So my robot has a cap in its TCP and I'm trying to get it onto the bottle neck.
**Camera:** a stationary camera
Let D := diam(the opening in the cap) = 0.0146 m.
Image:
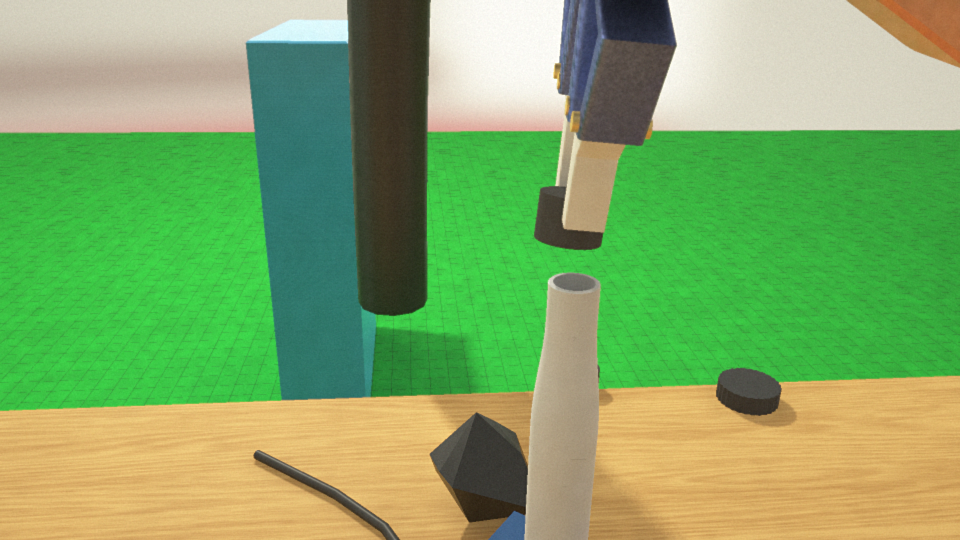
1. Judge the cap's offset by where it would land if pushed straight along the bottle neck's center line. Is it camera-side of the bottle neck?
No.
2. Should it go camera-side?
Yes.
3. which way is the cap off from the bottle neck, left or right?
left
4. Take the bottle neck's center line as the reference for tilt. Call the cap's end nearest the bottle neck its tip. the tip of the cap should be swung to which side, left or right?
right
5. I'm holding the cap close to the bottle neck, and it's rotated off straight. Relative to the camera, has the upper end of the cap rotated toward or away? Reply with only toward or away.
away
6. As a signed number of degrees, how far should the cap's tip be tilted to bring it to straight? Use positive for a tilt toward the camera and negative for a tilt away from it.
-6°
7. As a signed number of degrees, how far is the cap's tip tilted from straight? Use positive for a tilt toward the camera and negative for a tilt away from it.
+6°
